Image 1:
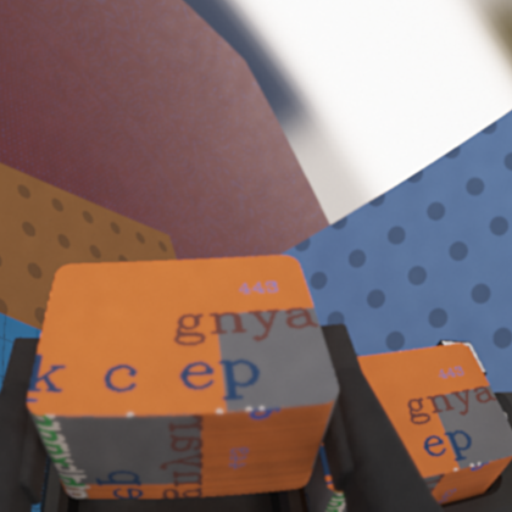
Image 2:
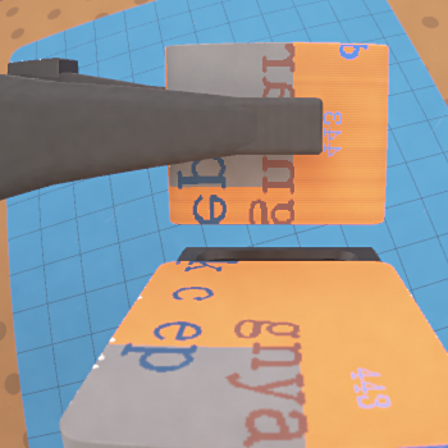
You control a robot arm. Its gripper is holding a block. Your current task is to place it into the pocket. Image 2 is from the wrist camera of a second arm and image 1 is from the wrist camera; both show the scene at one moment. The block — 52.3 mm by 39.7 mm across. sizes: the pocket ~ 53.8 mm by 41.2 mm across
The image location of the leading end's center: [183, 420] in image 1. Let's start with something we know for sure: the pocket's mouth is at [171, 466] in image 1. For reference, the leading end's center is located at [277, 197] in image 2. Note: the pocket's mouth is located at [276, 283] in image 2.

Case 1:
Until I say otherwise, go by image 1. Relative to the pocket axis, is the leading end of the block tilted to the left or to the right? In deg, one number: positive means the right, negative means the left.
0.0
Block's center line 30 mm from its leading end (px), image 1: [180, 333]
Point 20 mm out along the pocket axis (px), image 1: [168, 426]
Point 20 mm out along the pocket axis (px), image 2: [276, 202]
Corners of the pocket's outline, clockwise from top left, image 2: [206, 252], [348, 252], [380, 329], [172, 329]
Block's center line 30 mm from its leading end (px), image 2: [277, 62]
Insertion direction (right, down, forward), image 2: [0.00, 0.96, 0.27]
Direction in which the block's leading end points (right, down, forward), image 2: [0.00, 0.96, 0.27]
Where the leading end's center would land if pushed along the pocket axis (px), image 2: [277, 289]
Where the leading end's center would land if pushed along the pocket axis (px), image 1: [186, 465]
